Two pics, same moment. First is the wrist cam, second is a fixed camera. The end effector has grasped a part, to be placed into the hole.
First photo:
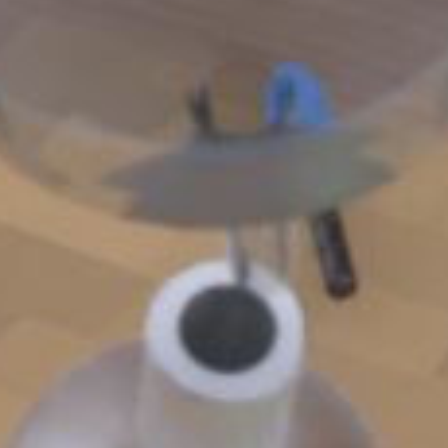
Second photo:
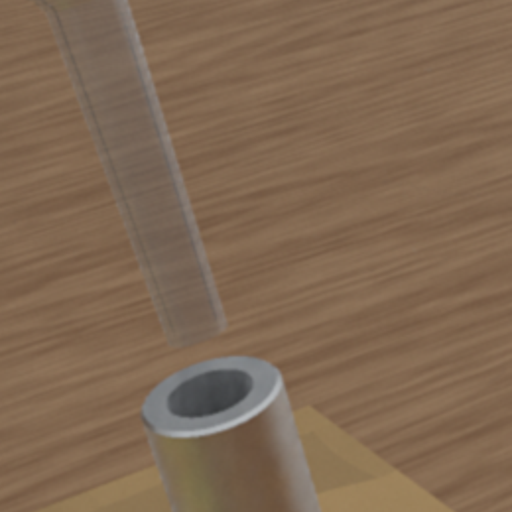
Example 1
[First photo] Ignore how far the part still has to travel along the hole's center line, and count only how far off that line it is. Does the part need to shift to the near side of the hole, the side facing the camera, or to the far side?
near
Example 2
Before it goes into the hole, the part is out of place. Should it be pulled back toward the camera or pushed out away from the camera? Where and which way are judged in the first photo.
Pulled back
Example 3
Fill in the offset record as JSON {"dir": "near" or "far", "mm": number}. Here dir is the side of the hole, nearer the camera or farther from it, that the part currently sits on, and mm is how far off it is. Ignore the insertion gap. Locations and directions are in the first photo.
{"dir": "far", "mm": 2.9}
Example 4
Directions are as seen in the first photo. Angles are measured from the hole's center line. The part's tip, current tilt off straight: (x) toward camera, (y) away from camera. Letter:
y
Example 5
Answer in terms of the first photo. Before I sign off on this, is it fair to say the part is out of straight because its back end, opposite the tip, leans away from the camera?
No
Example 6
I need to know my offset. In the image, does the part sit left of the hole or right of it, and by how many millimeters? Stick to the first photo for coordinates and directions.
Right of it, 2.2 mm
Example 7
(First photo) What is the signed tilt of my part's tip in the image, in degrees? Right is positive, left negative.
6°
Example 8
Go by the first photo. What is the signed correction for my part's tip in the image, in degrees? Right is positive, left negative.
-6°
